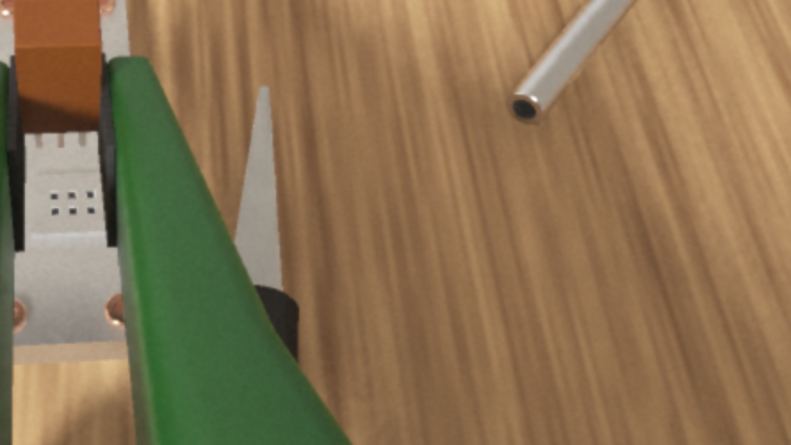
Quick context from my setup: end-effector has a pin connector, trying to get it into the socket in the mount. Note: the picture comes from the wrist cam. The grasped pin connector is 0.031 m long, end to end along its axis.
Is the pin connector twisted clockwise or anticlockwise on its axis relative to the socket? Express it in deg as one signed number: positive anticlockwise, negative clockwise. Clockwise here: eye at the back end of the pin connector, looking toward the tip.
0
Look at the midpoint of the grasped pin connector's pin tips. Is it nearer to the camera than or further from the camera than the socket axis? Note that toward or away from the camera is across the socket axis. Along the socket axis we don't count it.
nearer
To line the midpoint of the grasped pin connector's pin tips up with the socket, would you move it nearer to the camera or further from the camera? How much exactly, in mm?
further, 6.4 mm
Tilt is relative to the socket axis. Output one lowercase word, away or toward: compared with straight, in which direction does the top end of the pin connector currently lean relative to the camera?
toward
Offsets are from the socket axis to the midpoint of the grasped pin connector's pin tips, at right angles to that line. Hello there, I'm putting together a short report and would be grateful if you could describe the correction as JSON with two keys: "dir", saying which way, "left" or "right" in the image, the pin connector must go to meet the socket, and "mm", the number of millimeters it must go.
{"dir": "right", "mm": 1.8}
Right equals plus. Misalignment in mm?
-1.8 mm
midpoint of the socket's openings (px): (72, 202)
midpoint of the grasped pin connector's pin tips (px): (60, 135)
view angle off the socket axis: 30°
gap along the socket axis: 33.4 mm
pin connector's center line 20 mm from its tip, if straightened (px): (57, 58)
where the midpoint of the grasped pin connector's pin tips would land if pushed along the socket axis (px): (64, 232)
